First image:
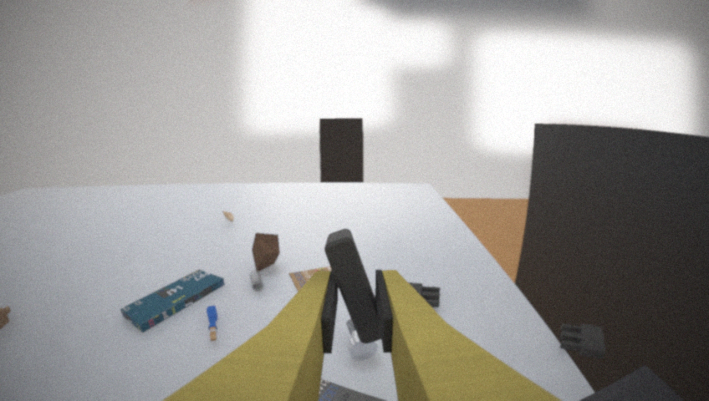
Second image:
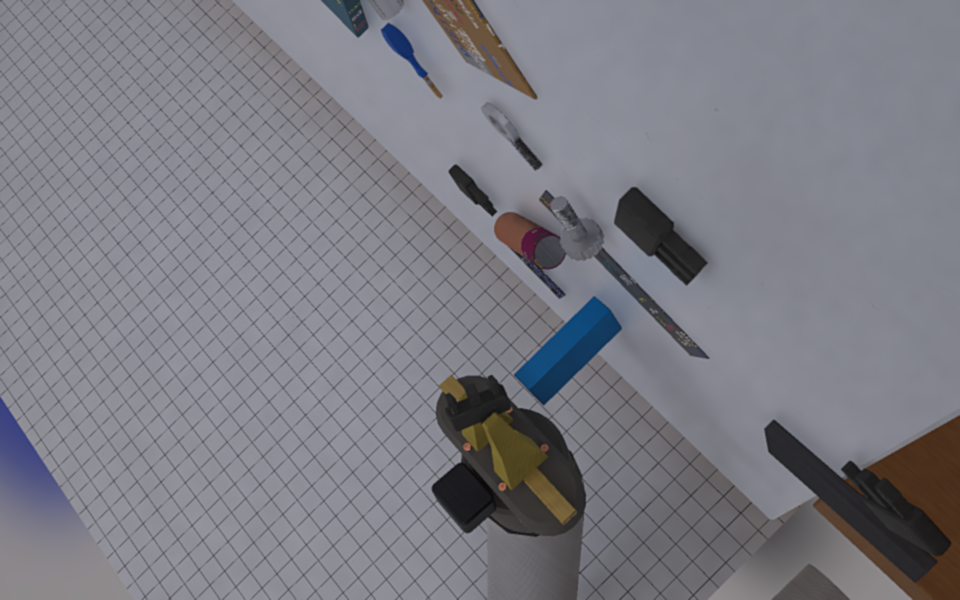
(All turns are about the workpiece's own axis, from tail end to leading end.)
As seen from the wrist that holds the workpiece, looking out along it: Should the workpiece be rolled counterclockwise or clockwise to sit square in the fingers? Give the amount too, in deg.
clockwise, 19°
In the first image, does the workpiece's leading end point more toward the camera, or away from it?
away
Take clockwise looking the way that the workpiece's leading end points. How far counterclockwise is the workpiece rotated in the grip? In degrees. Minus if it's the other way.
19
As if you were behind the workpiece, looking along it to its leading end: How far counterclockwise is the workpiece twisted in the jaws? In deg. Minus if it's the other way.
19
